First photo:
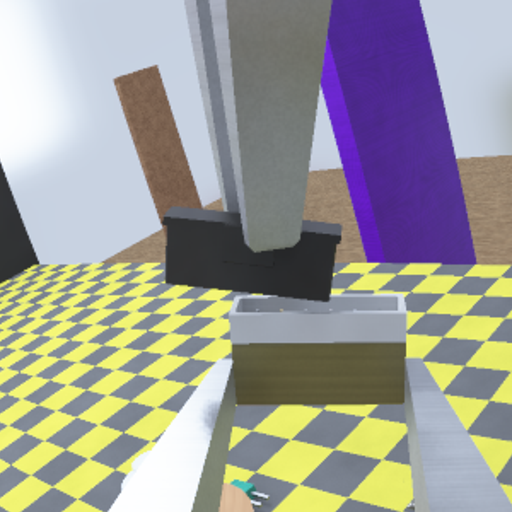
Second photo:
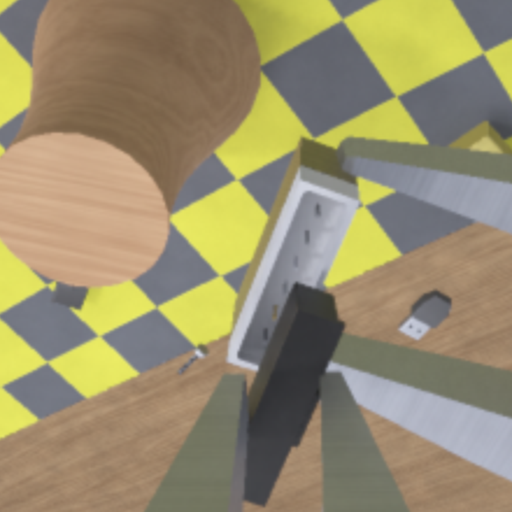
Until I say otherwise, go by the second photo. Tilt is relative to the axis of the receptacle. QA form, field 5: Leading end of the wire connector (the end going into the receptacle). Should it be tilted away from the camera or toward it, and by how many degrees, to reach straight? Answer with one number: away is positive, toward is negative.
-7°
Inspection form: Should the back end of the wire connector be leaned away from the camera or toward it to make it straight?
The back end should be leaned 7° away from the camera.
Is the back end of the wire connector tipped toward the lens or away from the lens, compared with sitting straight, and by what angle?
Toward the lens, 7°
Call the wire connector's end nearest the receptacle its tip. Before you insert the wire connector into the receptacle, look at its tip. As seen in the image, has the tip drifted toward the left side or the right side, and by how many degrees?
The left side, 2 degrees
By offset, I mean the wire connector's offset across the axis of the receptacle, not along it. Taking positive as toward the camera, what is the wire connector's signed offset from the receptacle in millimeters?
-16.6 mm
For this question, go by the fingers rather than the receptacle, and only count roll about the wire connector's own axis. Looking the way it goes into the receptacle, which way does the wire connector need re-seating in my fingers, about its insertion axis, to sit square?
Counterclockwise
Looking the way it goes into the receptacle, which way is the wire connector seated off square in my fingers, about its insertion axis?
Clockwise
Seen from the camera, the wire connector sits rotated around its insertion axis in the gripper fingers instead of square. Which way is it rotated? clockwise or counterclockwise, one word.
clockwise
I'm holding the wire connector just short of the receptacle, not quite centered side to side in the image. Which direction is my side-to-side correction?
Rightward.
